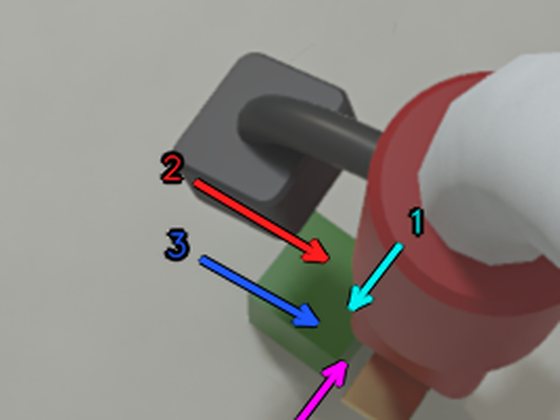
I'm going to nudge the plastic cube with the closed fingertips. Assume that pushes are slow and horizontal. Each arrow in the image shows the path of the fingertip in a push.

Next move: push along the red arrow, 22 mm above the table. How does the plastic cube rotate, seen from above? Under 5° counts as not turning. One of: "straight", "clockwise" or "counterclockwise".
clockwise
